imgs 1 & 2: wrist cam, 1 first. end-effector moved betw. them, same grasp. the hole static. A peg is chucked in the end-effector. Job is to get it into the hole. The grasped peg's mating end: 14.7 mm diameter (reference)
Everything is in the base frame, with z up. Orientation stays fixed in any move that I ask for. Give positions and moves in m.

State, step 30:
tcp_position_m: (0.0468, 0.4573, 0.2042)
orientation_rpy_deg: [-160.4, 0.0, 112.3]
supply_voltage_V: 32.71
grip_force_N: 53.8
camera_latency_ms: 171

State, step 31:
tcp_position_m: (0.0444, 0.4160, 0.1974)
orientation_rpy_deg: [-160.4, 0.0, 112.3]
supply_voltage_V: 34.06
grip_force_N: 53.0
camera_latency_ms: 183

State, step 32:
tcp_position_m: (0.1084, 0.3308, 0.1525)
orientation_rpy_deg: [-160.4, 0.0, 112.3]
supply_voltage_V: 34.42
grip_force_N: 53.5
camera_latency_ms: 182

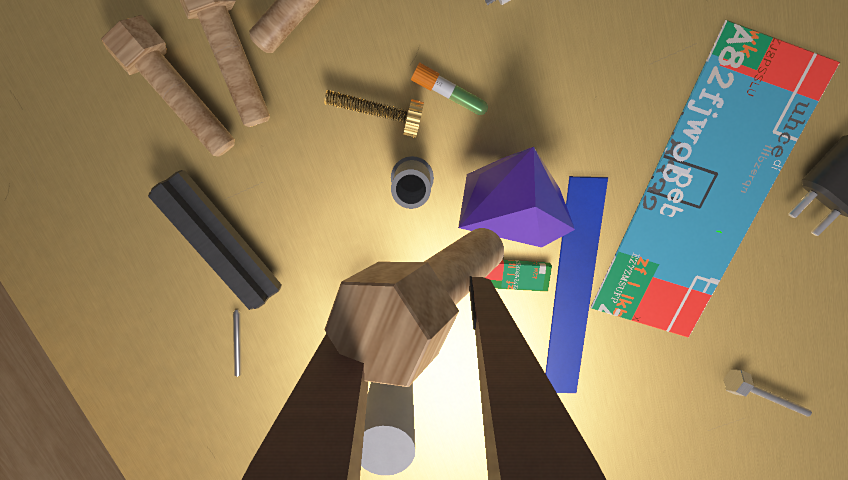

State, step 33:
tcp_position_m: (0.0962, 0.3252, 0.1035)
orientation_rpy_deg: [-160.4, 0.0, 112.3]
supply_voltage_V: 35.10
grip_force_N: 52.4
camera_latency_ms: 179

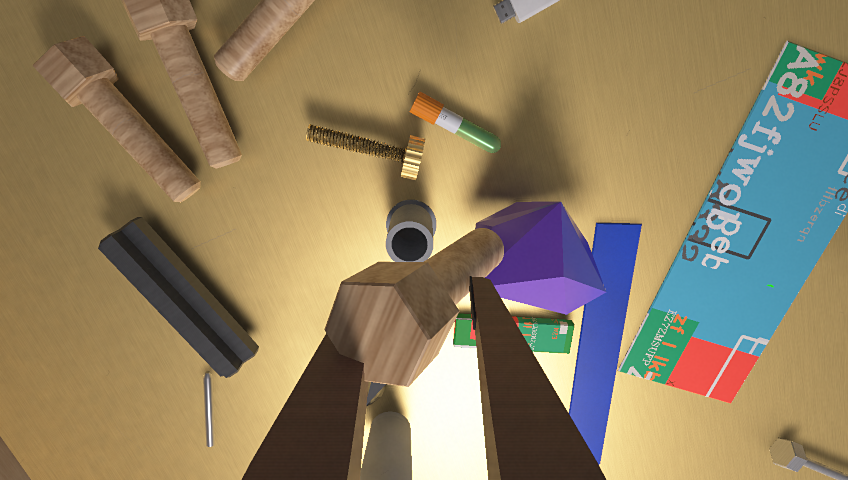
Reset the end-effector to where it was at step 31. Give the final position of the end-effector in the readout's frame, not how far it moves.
(0.0444, 0.4160, 0.1974)

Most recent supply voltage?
35.10 V

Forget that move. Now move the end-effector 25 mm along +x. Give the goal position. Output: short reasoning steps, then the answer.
Now at (0.0962, 0.3252, 0.1035)
Move by (0.0250, 0.0000, 0.0000)
x: 0.0962 + 0.0250 = 0.1212
y: 0.3252 + 0.0000 = 0.3252
z: 0.1035 + 0.0000 = 0.1035
Answer: (0.1212, 0.3252, 0.1035)
